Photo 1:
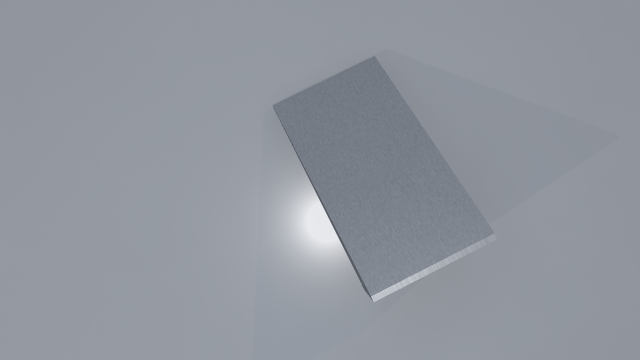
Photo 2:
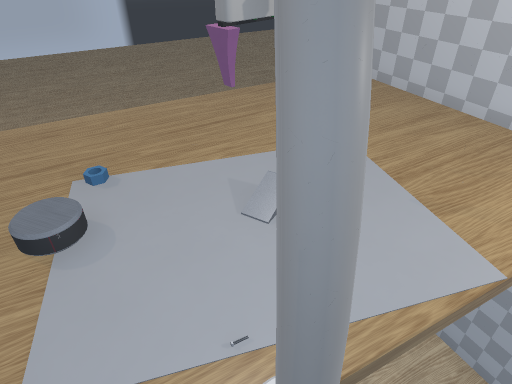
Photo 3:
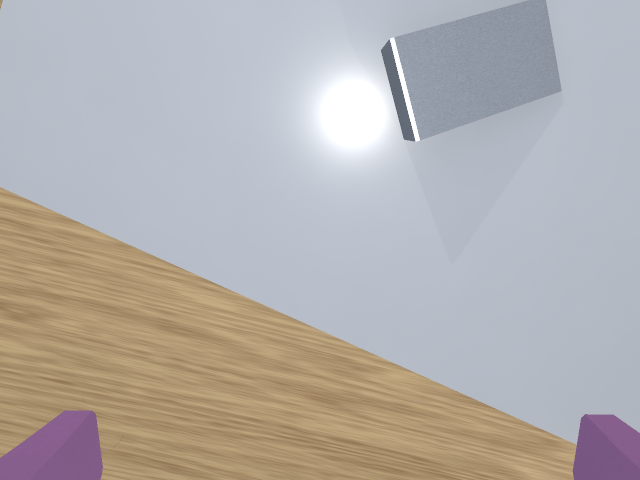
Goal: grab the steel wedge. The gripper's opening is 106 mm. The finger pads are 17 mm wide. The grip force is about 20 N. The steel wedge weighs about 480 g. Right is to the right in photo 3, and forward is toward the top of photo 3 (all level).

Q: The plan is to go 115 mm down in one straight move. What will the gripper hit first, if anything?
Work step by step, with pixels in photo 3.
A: Path of the gripper's tip: (337, 443) to (330, 277)
Height above the table: 151 mm to 36 mm
Nothing is in the way.
Answer: Nothing
